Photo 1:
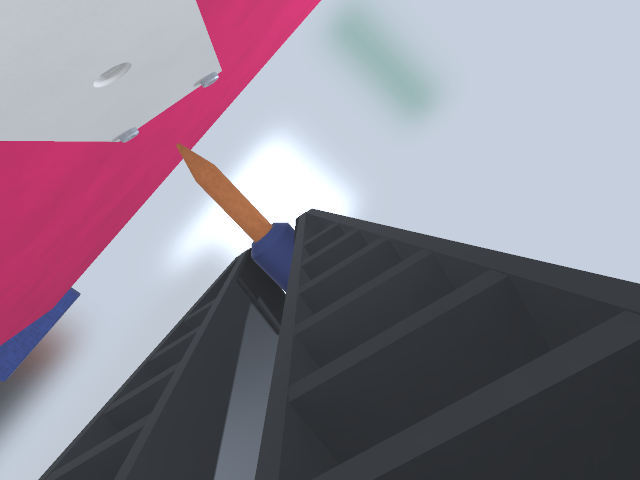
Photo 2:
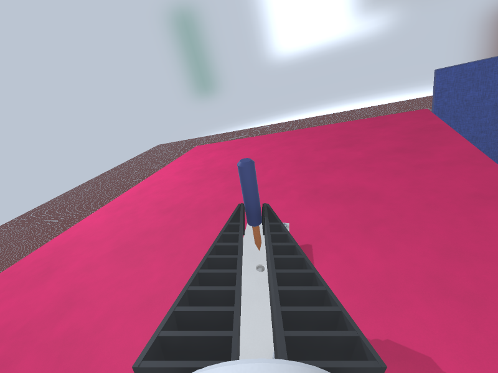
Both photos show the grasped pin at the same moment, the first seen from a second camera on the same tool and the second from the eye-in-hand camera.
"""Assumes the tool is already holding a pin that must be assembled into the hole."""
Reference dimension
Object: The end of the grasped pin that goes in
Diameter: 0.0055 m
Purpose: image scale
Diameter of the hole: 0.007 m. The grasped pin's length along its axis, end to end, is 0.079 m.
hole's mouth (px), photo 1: x=112, y=75
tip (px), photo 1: x=177, y=144
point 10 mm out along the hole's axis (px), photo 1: x=145, y=118
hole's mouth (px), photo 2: x=260, y=267
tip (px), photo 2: x=259, y=250
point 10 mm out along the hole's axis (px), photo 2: x=261, y=258
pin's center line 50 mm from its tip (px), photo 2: x=251, y=197
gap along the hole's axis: 17 mm
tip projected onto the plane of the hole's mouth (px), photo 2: x=258, y=265
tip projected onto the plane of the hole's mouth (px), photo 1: x=123, y=71

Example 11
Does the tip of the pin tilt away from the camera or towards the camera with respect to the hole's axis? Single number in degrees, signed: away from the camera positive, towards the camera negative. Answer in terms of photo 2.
1

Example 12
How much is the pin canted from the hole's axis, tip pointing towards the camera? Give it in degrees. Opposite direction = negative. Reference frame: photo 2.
-1

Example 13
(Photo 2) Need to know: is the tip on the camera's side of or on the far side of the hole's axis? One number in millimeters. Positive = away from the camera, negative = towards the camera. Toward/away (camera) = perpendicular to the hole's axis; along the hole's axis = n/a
2

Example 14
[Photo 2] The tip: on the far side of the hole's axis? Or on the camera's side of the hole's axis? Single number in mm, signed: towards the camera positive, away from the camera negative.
-2

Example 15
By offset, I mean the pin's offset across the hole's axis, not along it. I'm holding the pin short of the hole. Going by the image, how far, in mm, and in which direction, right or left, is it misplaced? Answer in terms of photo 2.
2 mm, left

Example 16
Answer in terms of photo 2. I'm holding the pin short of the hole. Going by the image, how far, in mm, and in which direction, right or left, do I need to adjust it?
2 mm, right

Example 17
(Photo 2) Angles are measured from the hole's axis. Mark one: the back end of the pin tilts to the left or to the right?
left
